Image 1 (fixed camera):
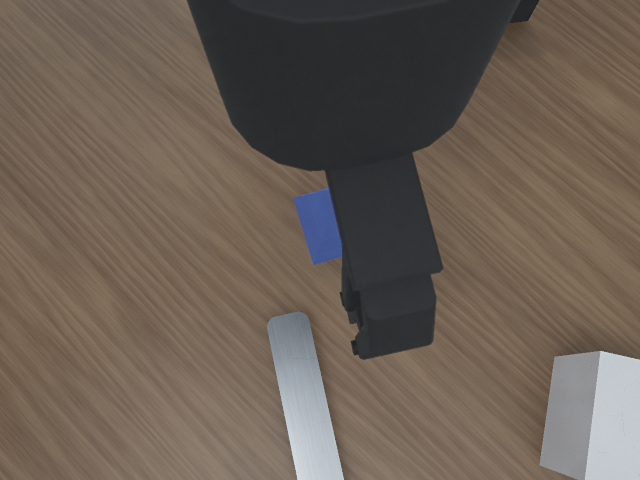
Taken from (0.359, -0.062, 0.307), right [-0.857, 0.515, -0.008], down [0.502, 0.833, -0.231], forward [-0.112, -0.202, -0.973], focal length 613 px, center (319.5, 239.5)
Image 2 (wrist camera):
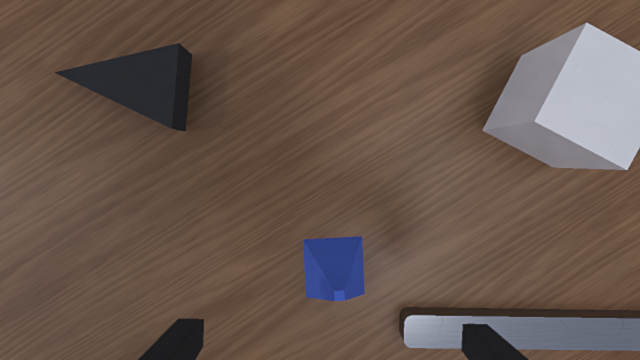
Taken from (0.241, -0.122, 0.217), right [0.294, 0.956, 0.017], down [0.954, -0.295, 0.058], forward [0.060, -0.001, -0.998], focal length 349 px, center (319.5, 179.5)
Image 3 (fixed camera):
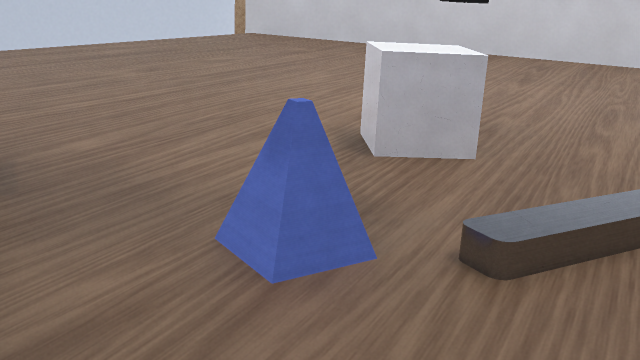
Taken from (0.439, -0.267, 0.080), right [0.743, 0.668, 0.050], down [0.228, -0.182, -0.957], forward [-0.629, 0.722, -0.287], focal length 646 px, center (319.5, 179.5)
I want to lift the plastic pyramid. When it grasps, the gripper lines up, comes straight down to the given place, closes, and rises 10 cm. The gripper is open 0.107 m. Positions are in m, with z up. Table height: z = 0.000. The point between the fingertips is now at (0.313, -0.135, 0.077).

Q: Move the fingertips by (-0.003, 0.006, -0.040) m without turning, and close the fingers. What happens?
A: It's held firmly, and lifts cleanly.

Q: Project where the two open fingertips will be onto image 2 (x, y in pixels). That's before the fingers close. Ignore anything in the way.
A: (236, 287) and (438, 291)
